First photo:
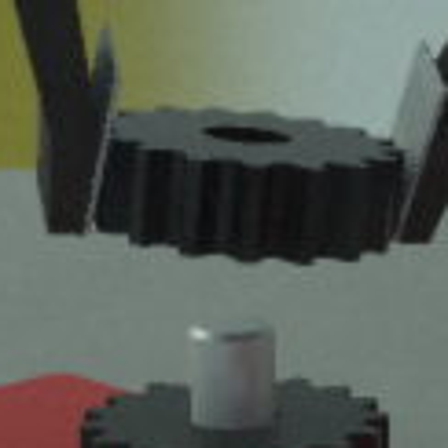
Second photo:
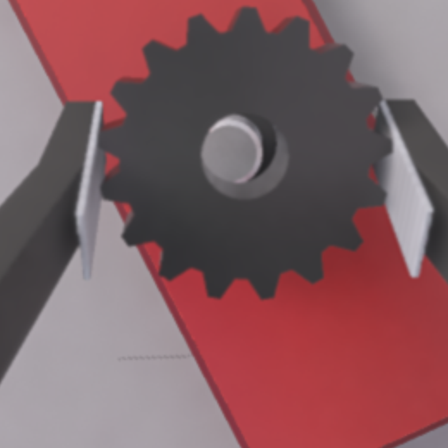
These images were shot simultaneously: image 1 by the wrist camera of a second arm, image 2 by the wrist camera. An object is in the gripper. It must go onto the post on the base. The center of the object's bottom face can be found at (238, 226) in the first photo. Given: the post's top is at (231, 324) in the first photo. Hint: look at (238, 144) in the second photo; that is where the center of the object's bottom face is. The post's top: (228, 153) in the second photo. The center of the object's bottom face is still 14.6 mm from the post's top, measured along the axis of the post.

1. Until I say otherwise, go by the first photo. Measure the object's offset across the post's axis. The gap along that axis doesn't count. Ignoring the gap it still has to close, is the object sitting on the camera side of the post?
No

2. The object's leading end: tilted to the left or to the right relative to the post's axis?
Left

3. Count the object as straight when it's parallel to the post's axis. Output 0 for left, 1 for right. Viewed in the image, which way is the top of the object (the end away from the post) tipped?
1

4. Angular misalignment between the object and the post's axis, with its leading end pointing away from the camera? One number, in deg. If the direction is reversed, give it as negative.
1

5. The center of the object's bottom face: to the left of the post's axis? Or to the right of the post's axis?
Right

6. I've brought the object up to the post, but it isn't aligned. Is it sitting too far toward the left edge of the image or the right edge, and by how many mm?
The right edge, 1 mm
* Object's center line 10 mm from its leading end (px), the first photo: (244, 162)
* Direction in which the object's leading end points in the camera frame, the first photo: [-0.09, 0.96, 0.28]
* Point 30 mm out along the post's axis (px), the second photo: (220, 173)
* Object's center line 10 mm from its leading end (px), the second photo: (242, 152)
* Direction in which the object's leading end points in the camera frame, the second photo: [-0.01, -0.09, 1.00]
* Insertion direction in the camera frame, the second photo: [0.09, -0.04, 1.00]
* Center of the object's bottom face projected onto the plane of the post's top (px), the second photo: (240, 137)
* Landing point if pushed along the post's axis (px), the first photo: (240, 318)

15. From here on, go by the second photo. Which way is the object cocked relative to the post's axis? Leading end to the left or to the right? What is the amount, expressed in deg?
6 deg left

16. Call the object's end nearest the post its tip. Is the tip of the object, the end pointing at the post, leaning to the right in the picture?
No

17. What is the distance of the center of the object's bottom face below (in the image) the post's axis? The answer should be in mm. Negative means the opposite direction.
-3

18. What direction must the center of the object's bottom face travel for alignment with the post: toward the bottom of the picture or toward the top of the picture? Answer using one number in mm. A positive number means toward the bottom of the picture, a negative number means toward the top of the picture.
3
